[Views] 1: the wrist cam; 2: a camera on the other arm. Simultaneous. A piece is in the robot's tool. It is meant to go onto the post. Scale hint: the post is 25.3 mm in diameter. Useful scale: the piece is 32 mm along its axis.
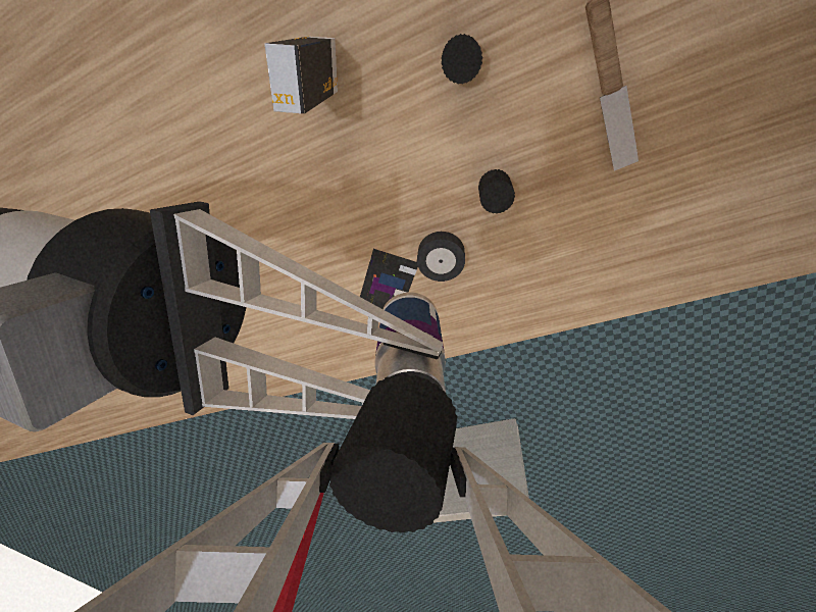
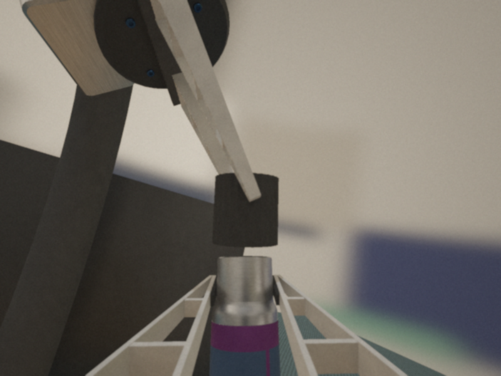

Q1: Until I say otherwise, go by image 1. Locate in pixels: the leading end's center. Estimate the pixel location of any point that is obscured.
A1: (410, 413)
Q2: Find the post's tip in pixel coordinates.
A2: (410, 400)
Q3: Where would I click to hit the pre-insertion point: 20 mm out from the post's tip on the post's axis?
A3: (410, 442)
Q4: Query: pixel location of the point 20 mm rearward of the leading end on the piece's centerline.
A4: (395, 458)
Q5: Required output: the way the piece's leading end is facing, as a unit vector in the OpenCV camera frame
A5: [0.23, -0.42, 0.88]
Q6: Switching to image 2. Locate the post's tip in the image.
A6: (244, 257)
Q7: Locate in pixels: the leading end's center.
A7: (245, 243)
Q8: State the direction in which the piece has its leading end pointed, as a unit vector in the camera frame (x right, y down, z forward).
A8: [-0.03, 0.99, -0.12]
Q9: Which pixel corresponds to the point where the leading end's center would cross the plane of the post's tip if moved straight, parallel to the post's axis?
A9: (245, 257)
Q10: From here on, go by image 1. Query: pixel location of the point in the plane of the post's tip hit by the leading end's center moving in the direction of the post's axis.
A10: (410, 400)
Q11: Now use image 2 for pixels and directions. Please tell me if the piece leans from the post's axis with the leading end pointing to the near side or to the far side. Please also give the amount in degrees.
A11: 13 degrees to the far side
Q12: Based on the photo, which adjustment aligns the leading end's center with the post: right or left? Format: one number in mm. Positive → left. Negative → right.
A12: 0.1
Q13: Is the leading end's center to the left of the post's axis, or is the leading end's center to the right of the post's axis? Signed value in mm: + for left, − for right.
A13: -0.1
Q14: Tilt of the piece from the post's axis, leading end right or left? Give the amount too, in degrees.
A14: 2 degrees left
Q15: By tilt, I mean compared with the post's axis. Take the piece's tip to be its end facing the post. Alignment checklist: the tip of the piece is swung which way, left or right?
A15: left
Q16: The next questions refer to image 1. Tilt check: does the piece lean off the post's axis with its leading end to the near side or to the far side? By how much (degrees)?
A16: 0 degrees
